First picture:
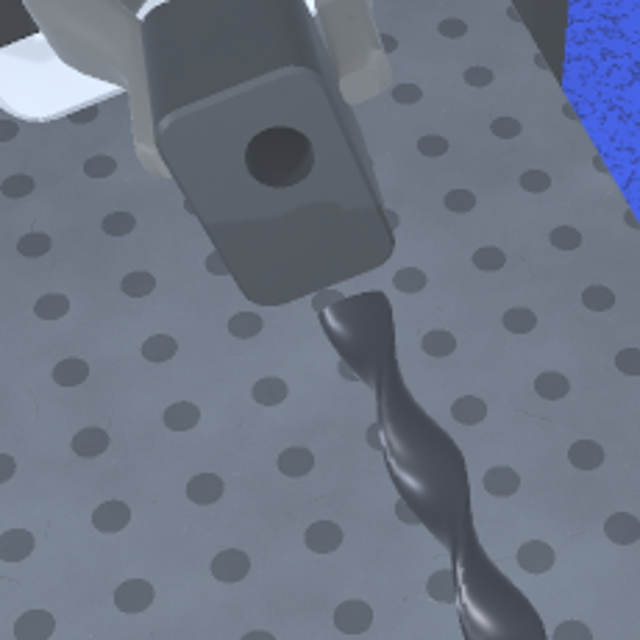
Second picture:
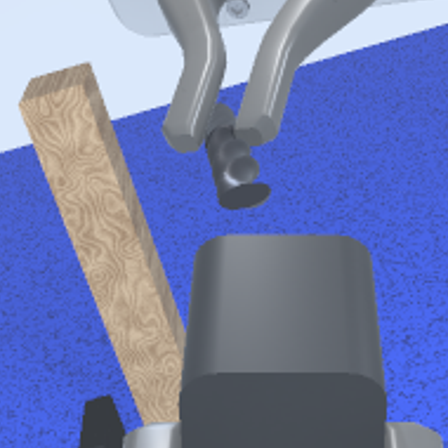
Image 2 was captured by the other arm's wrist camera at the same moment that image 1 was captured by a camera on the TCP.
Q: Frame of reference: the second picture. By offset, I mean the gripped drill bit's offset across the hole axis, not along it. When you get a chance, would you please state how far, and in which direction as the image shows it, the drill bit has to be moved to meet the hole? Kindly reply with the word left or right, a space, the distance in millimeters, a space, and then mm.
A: right 3.1 mm
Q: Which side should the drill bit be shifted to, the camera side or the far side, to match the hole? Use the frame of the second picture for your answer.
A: The camera side, 2.0 mm.
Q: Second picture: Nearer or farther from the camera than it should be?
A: farther
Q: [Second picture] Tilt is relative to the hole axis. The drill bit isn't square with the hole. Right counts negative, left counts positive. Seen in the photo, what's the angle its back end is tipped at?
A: 5°
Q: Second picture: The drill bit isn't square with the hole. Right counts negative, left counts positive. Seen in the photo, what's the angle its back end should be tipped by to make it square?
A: -5°
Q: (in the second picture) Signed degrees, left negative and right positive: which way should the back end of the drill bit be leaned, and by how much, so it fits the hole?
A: +5°
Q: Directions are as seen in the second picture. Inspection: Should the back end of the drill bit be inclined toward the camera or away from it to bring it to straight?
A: The back end should be inclined 21° toward the camera.
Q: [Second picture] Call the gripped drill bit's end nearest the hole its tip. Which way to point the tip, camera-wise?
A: Away from the camera.
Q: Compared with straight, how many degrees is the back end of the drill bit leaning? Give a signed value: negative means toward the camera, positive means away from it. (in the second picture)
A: +21°
